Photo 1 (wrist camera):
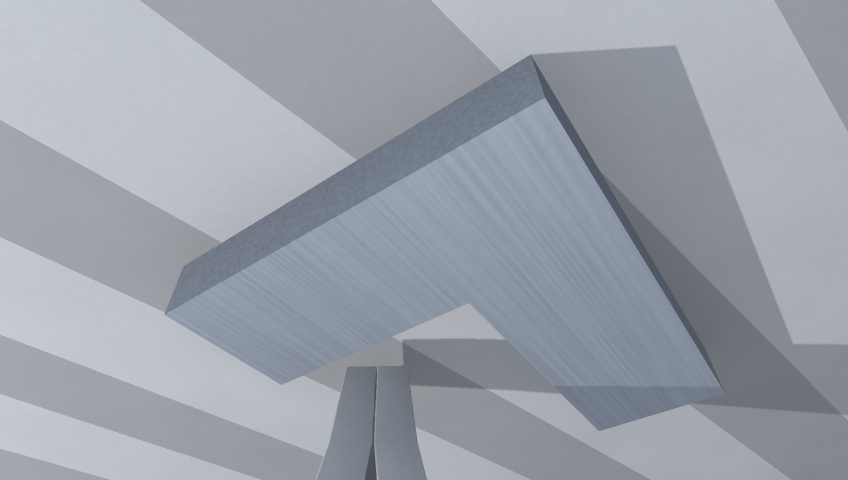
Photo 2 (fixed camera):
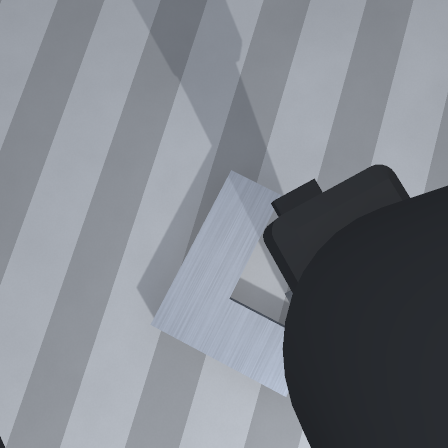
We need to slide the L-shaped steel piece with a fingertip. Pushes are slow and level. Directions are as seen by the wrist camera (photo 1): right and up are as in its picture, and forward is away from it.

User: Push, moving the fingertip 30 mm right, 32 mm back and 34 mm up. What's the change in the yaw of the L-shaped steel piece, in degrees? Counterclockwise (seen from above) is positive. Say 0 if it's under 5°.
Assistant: 0
